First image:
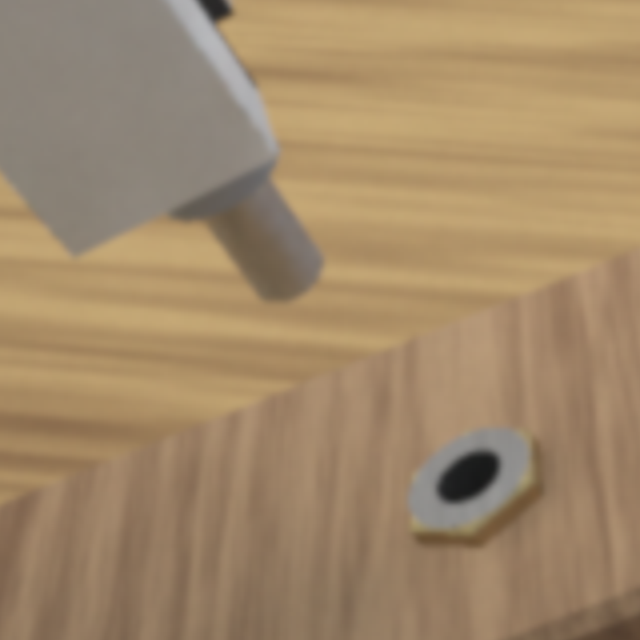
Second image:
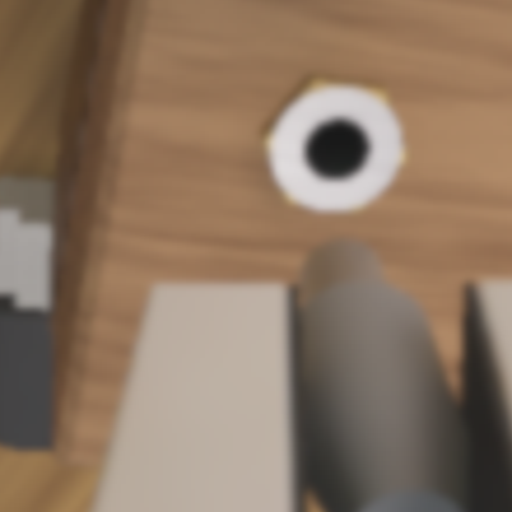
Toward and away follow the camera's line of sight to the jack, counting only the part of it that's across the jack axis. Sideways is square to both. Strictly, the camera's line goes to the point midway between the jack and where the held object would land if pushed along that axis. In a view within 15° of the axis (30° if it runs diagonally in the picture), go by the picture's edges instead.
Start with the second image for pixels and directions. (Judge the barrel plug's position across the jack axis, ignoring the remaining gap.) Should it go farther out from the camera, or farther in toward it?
Farther out from the camera, 2.9 mm.
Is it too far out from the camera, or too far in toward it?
Too far in toward the camera, 2.9 mm.
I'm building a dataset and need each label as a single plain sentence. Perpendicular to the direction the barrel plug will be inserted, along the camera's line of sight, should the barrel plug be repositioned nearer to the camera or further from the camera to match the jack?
It should be repositioned further from the camera.
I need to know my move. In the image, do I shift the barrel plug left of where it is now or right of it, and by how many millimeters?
Right of it, 3.4 mm
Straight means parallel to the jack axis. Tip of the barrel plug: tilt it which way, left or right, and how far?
3.2° to the left
